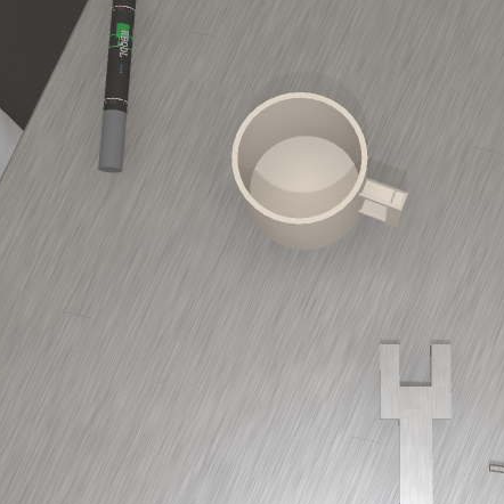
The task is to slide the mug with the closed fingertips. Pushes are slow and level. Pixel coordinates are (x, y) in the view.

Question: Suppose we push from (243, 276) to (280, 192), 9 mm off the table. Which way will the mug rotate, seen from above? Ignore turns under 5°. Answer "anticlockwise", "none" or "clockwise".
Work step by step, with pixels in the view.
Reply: In the view, it goes mostly up.
The center of mass is at (311, 180). Projected to the push's height, it's at (313, 190).
The push's line passes left of the center of mass.
Pushing up, left of the center of mass, turns it clockwise.
Answer: clockwise
